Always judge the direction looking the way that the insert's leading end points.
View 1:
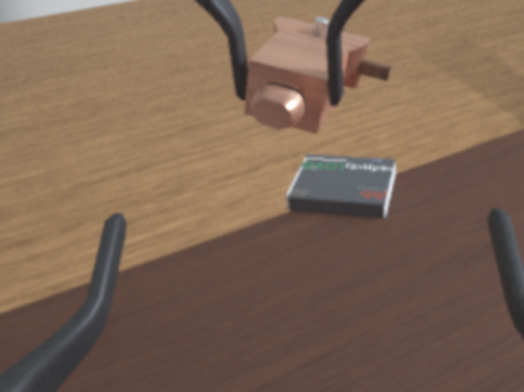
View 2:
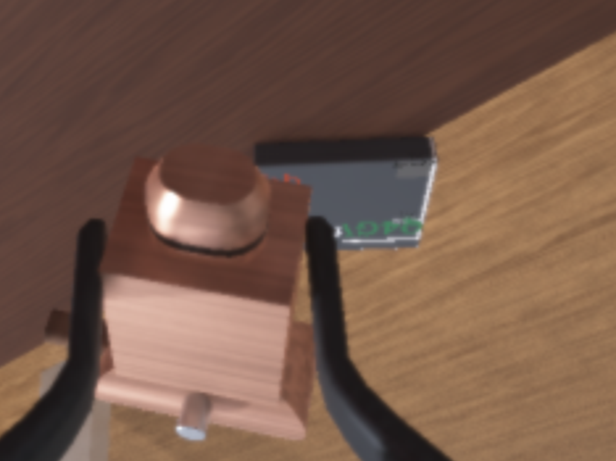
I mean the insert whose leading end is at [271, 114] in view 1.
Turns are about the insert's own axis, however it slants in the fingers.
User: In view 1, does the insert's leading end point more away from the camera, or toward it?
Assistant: toward
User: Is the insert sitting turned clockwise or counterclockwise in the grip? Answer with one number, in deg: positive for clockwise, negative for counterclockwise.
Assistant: -13
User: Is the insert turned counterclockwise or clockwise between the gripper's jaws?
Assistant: counterclockwise
